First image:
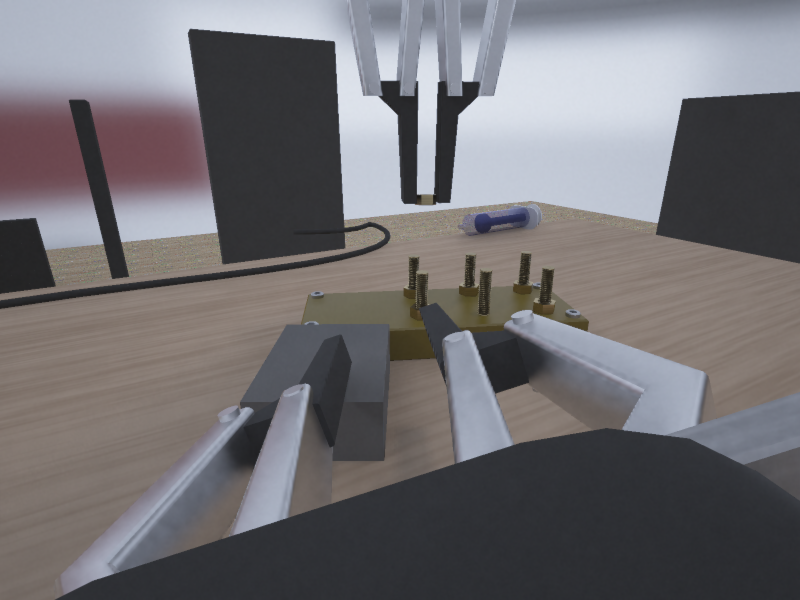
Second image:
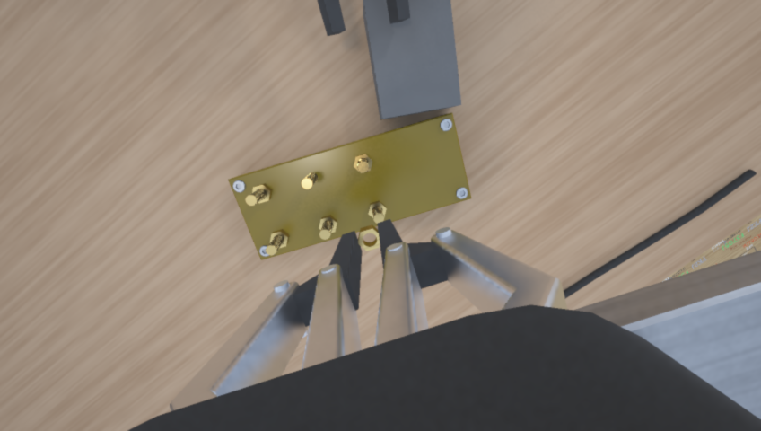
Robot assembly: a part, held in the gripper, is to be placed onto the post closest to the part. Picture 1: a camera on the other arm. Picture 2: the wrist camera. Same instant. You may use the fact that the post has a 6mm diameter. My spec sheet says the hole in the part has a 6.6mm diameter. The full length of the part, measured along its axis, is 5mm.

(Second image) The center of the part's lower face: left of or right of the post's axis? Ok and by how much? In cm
left, 0.57 cm

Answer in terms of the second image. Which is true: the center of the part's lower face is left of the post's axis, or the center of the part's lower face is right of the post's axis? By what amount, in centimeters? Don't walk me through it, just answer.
left, 0.57 cm

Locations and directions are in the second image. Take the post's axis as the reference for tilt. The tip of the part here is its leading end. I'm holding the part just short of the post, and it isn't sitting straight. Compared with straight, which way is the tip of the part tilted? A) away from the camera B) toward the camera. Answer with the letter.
B

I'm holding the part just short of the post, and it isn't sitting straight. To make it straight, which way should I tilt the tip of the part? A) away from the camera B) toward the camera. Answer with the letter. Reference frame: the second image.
A

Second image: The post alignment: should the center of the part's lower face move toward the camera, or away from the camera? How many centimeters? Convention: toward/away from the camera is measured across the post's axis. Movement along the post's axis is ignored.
0.00 cm

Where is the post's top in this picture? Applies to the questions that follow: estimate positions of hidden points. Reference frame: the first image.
(413, 255)

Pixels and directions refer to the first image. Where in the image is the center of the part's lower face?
(425, 204)

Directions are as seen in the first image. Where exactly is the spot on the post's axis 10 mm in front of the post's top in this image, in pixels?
(414, 236)

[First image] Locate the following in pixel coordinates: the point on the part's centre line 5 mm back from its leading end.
(425, 194)

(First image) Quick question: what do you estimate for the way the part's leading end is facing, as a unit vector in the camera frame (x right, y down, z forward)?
[0.00, 0.96, 0.27]

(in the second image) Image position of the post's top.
(378, 218)

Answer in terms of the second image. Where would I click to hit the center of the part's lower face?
(369, 235)

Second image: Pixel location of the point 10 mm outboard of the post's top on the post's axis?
(379, 224)

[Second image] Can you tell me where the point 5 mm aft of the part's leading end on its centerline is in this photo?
(369, 239)

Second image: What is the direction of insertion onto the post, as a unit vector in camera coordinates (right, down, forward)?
[-0.05, -0.24, 0.97]

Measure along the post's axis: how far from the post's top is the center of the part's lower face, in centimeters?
2.62 cm

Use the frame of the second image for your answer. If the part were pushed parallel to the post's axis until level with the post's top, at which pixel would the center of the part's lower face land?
(368, 220)

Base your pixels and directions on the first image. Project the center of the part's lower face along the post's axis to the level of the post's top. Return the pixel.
(424, 255)
